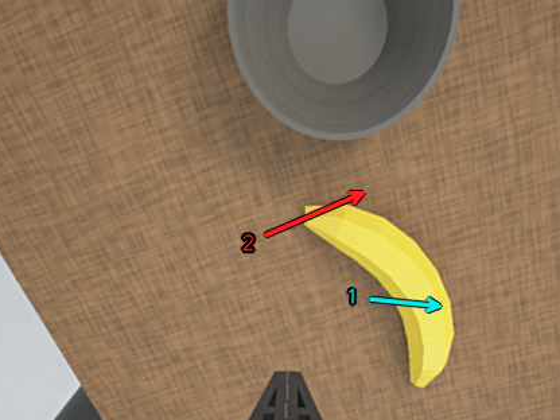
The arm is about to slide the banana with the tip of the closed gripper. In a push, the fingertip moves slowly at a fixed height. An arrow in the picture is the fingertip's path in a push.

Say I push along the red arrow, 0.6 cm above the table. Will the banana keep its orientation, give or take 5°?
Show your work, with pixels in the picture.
The push goes from (266, 234) to (361, 193).
In the picture, it goes mostly right.
The center of mass is at (402, 289). Projected to the push's height, it's at (400, 285).
The push's line passes above the center of mass.
Pushing right, above the center of mass, turns it clockwise.
Answer: No.
